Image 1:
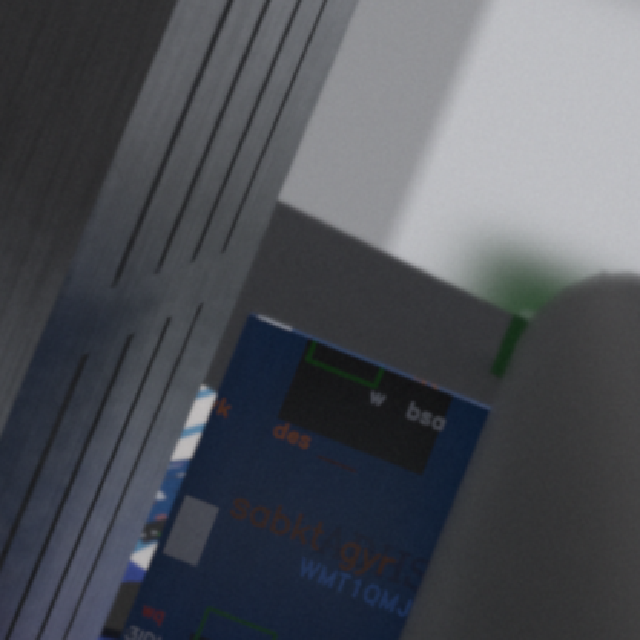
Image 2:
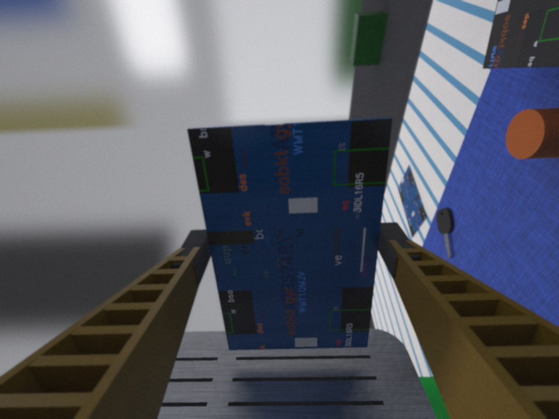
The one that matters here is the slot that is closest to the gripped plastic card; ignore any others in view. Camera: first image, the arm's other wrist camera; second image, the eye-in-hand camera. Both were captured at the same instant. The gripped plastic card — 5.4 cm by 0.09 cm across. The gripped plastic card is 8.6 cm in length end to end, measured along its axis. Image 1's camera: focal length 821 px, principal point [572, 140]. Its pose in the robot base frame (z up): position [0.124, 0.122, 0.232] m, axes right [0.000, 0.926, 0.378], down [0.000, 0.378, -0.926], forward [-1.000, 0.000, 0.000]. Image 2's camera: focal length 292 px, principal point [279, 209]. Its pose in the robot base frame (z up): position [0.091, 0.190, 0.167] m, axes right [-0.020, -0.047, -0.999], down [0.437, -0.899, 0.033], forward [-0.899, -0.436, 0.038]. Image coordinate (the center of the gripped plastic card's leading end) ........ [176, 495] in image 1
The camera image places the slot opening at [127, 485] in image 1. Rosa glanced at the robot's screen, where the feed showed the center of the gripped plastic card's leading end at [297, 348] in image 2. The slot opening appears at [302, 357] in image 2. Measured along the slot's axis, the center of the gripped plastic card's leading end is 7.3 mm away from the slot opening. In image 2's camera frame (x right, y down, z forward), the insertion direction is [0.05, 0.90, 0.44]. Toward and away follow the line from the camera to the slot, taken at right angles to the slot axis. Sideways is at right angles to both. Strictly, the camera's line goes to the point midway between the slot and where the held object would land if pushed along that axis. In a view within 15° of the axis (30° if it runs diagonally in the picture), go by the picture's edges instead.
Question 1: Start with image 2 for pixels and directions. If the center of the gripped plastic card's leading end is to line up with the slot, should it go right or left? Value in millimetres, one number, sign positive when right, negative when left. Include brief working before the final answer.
Leading end at [297, 348], slot at [302, 357]
Gap along the axis ≈ 7.3 mm
Pushed straight in, it lands at [297, 360]
Its miss has a component of 4.8 px left
Scale that way ≈ 2.47 px/mm
Offset = 4.8 / 2.47 = 1.9 mm
=> 1.9
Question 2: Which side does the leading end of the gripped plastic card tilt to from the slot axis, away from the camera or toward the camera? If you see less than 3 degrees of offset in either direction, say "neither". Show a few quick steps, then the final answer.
Leading end at [297, 348]
50 mm back along its center line: [293, 239]
If it were straight, that would be at [294, 239]
The difference has a component of 0.0 px toward the camera
At about 1.67 px/mm, that's 0.0 / 1.67 = 0.0 mm
Its rear end leans asin(0.0 / 50) = 0° that way
=> neither
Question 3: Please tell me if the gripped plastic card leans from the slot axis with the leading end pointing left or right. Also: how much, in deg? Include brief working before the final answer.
Leading end at [297, 348]
50 mm back along its center line: [293, 239]
If it were straight, that would be at [294, 239]
The difference has a component of 1.3 px left
At about 3.15 px/mm, that's 1.3 / 3.15 = 0.4 mm
Its rear end leans asin(0.4 / 50) = 0° that way
=> 0 degrees
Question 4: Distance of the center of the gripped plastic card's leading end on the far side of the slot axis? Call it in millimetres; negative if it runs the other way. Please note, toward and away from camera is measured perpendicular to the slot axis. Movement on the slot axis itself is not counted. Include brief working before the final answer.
Image 2: leading end at [297, 348], slot at [302, 357]
Image 1: leading end at [176, 495], slot at [127, 485]
Let g be the gap along the axis, d the offset away from image 2's camera, and s the offset to the right in image 2
s ≈ -1.9 mm
In image 2 it looks 3.3 mm out along the axis: 0.6 g + 0.8 d + 0.01 s = 3.3
In image 1 it looks 6.4 mm out along the axis: 0.96 g + 0.25 d + 0.14 s = 6.4
Solving: g = 7.3 mm, d = -1.3 mm
=> -1.3
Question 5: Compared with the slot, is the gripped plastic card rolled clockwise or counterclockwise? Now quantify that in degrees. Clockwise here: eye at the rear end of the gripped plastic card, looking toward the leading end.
0 degrees
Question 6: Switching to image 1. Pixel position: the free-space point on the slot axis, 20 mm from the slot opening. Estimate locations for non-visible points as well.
[261, 539]
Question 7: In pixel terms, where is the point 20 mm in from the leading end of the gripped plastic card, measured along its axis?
[312, 549]
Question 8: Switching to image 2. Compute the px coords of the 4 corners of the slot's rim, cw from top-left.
[238, 356], [367, 355], [368, 358], [237, 360]
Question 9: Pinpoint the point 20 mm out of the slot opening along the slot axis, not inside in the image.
[301, 321]
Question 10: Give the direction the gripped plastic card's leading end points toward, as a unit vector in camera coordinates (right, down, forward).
[0.06, 0.90, 0.44]
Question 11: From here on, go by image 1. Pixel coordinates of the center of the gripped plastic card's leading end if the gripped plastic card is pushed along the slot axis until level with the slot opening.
[127, 475]
